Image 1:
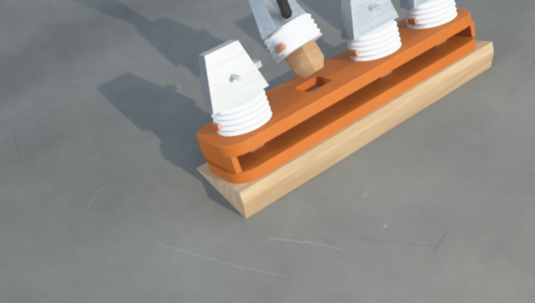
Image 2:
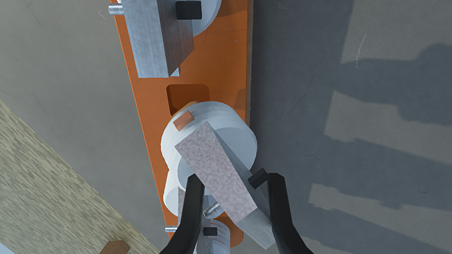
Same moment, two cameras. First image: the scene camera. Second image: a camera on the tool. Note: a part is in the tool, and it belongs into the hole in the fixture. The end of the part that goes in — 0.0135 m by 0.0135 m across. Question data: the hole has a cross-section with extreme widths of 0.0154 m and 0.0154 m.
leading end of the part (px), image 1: (314,72)
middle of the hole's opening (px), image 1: (313,84)
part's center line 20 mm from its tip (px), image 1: (294,39)
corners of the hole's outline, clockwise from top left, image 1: (293,88), (316,76), (333,79), (310,92)
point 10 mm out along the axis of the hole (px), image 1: (308,66)
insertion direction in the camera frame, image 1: [0.30, 0.86, 0.42]
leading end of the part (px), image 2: (188,115)
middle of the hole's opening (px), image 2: (189,101)
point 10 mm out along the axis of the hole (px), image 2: (186,118)
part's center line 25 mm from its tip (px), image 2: (215,158)
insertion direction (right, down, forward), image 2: [0.02, -0.66, 0.75]
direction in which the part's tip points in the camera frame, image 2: [-0.42, -0.55, 0.72]
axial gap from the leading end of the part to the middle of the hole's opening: 5 mm
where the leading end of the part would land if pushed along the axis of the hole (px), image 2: (189,107)
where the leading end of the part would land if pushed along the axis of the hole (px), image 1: (317,82)

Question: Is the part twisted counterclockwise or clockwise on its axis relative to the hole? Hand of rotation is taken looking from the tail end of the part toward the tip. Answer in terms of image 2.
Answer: counterclockwise

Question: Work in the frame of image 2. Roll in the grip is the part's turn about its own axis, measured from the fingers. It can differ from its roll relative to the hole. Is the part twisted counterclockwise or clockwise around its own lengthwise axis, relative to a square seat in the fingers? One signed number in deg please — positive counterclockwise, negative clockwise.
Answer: 29

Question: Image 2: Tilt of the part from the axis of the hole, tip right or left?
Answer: left

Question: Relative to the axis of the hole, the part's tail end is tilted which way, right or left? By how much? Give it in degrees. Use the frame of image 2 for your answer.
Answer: 25° right

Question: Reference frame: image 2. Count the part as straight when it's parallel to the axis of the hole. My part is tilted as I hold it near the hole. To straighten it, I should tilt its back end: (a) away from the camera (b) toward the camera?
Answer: a

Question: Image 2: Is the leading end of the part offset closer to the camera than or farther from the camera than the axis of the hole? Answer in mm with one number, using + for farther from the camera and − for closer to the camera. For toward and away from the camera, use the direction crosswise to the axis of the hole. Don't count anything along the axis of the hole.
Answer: 2

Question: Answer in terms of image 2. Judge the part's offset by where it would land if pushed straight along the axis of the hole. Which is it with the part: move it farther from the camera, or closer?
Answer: Move it closer to the camera, 2 mm.

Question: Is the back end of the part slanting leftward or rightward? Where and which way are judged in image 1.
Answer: It slants leftward.

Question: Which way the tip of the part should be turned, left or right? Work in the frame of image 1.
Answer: It should be turned to the left.
